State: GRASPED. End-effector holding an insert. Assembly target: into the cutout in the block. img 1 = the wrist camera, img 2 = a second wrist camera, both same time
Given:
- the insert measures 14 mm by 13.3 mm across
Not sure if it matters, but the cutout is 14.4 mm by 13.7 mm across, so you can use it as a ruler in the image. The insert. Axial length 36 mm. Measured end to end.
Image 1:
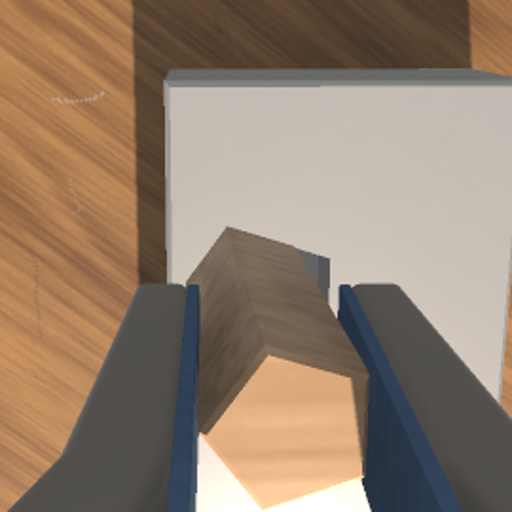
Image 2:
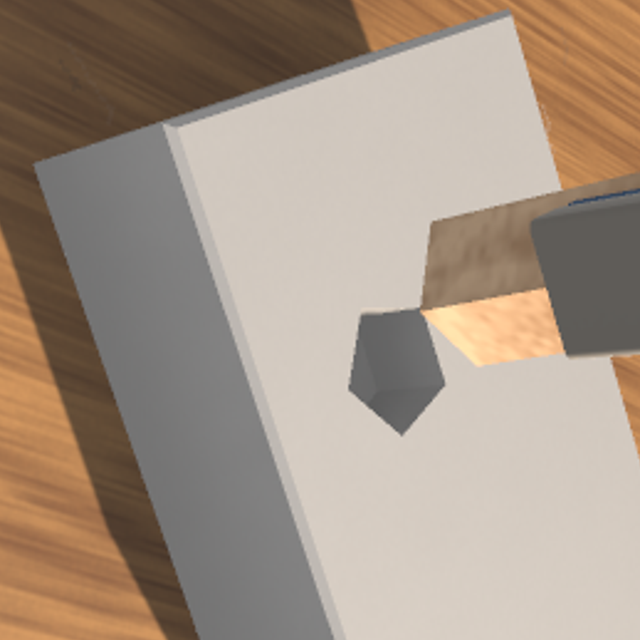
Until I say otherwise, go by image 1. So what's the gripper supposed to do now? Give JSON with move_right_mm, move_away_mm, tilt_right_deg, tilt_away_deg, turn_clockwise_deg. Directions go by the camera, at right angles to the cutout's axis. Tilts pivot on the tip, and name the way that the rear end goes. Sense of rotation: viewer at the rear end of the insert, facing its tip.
{"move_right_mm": 5.7, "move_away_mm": 10.6, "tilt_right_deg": -3, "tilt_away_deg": 0, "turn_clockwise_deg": 0}
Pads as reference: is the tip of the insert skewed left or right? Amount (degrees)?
Left, 3.6°
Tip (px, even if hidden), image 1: [244, 279]
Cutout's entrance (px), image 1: [289, 286]
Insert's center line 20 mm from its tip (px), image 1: [266, 345]
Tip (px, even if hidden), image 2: [465, 287]
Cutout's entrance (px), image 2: [396, 365]
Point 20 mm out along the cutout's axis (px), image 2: [537, 348]
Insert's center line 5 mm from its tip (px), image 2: [505, 279]
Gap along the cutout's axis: 21.0 mm
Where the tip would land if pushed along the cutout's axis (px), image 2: [317, 311]
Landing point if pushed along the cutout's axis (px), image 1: [236, 231]
